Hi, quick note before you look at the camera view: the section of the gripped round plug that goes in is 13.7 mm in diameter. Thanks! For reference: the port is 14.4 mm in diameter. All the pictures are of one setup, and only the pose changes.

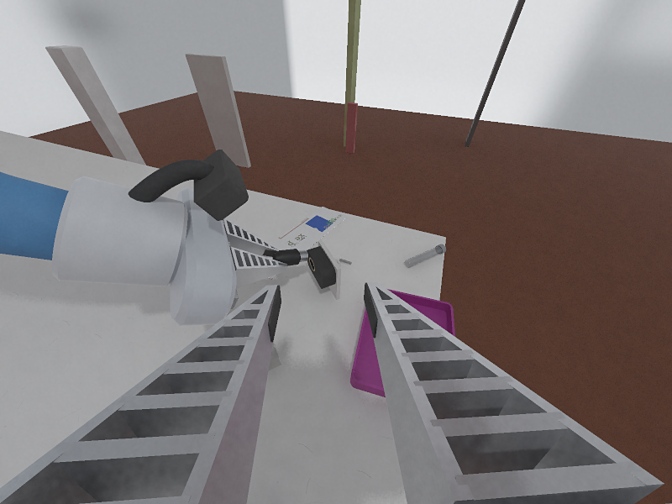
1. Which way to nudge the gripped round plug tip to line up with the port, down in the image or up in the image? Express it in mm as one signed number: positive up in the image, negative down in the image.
-12.2

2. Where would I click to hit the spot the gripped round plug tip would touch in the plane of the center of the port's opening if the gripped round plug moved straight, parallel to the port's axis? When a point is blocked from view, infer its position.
(309, 254)

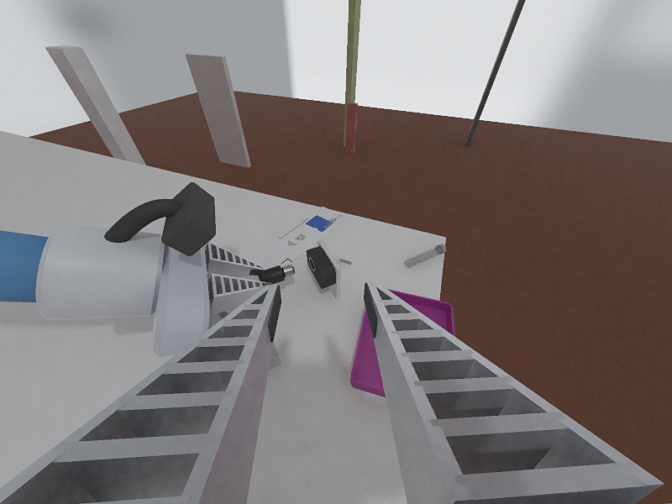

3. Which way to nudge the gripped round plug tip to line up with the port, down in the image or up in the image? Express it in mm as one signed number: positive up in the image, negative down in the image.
-1.5

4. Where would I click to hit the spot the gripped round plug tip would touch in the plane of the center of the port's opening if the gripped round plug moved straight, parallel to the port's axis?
(311, 263)

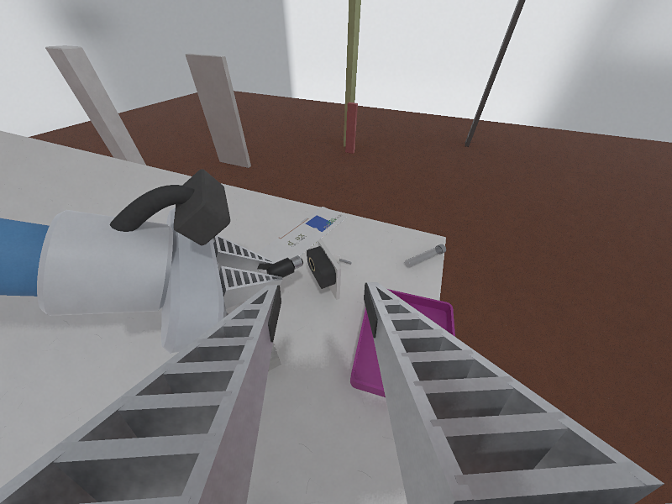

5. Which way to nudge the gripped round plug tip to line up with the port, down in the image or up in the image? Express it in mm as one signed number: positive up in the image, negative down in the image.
-8.8

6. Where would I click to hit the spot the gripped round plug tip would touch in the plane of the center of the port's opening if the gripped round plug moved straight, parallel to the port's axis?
(311, 256)

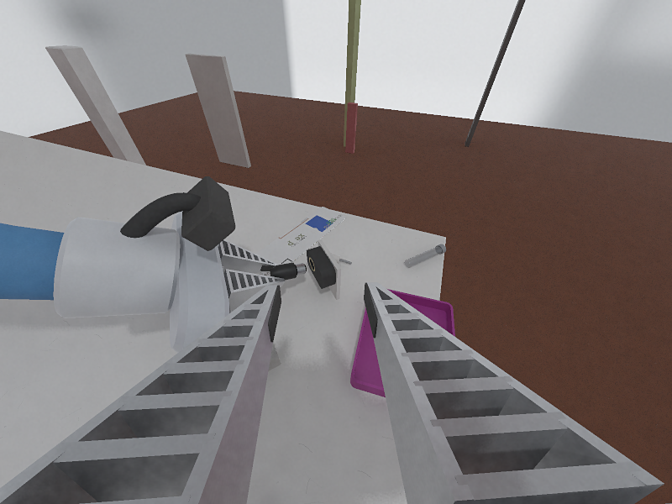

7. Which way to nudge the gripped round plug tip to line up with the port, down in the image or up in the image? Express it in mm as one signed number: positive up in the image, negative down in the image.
1.6

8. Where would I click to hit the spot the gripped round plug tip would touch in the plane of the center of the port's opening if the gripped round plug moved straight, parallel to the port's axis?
(312, 265)

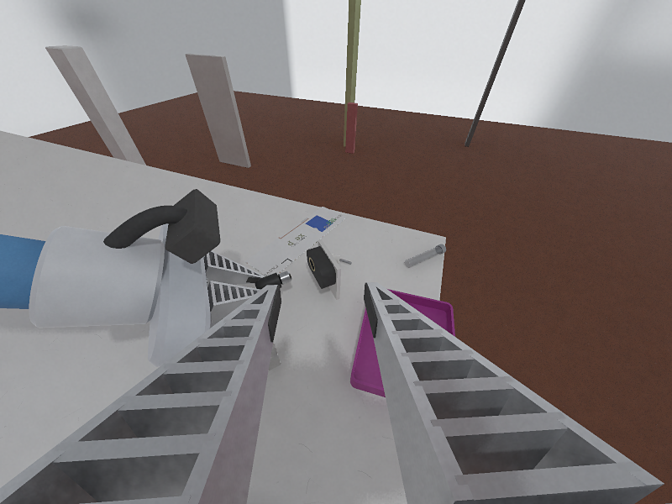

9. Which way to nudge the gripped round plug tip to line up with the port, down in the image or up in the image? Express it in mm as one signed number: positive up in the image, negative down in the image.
4.5

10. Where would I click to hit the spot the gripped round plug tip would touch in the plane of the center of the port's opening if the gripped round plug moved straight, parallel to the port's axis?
(313, 267)

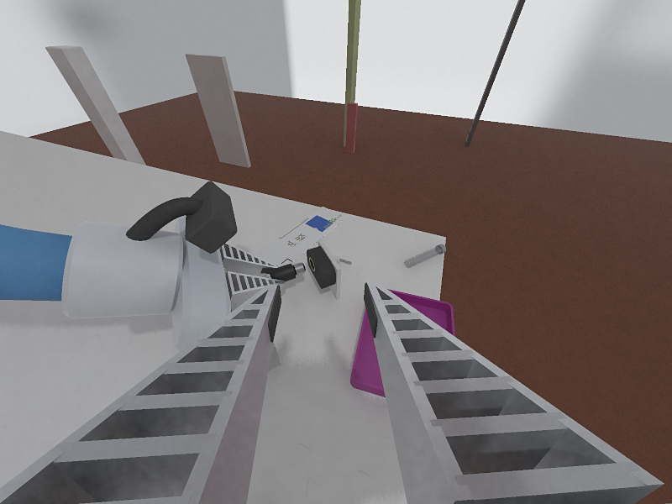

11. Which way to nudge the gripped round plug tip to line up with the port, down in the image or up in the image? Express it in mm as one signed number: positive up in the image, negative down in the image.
0.0

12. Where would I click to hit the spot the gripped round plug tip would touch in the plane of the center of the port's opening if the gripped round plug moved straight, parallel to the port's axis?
(312, 264)
